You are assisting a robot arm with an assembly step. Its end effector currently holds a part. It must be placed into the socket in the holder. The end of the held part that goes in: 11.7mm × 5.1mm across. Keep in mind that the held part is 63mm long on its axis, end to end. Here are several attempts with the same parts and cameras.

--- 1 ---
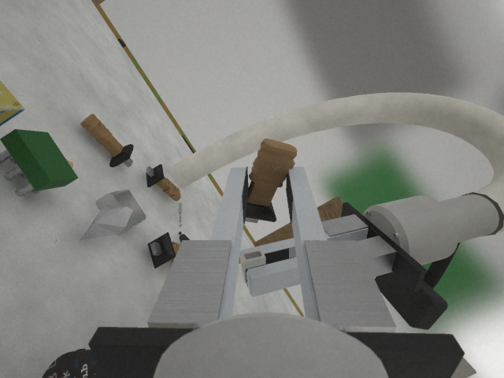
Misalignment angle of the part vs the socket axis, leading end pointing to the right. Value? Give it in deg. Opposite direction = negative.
-20
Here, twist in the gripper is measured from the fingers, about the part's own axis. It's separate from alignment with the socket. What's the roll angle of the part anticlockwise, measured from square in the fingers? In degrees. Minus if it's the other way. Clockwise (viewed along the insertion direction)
10
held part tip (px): [249, 219]
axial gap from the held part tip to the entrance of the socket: 29.3 mm

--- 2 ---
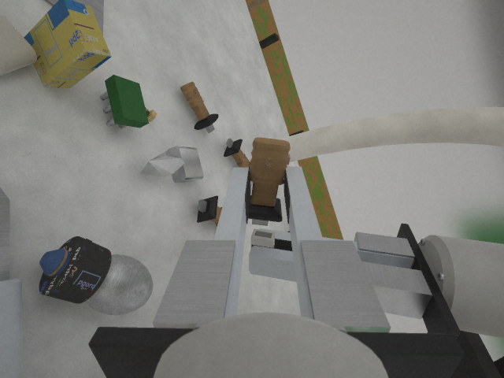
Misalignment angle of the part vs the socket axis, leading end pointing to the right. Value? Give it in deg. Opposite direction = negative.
-5
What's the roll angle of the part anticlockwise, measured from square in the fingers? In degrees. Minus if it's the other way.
0
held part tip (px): [259, 223]
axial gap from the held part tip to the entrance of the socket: 12.1 mm

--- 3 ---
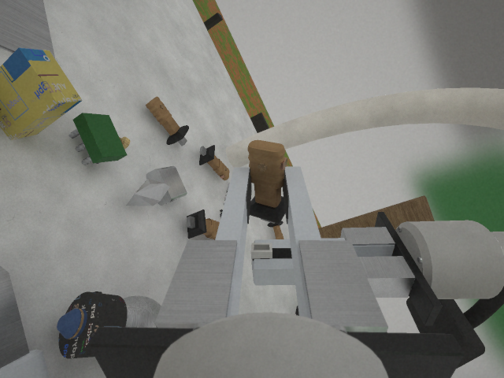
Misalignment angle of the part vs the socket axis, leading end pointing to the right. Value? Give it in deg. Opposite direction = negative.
1
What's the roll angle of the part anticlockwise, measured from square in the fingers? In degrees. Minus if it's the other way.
-24
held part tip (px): [268, 219]
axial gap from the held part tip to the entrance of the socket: 29.3 mm

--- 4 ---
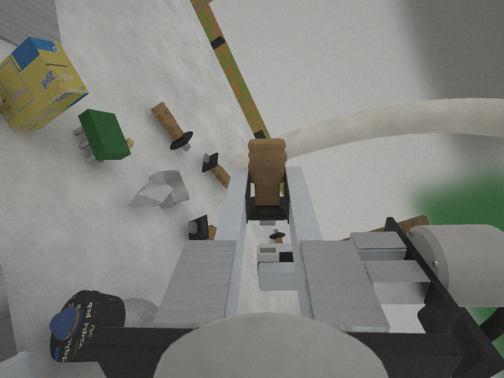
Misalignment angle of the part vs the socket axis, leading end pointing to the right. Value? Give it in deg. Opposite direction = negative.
0
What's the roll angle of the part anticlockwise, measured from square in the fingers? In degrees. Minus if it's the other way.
0
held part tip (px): [267, 223]
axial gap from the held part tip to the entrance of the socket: 25.7 mm

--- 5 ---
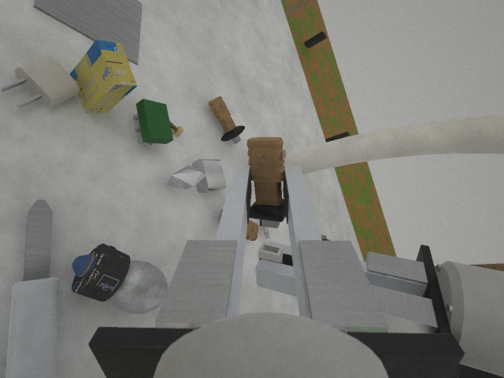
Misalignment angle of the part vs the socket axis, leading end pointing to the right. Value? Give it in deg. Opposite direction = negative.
4
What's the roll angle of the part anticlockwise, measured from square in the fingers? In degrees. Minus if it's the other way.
-21
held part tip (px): [270, 225]
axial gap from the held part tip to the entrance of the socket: 27.7 mm
